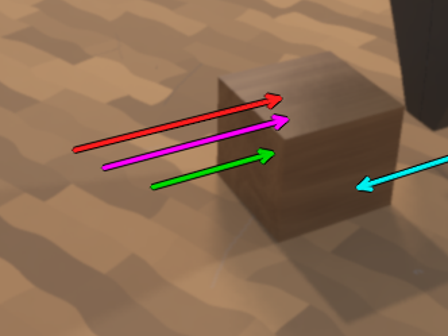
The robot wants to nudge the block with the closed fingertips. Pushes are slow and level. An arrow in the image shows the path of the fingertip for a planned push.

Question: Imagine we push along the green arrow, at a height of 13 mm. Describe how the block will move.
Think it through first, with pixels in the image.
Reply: The push goes from (152, 187) to (271, 153).
In the image, it goes mostly right.
The center of mass is at (305, 141).
The push's line passes through the center of mass.
Pushing right, through the center of mass, slides it with almost no turn.
Answer: It slides along with almost no turn.
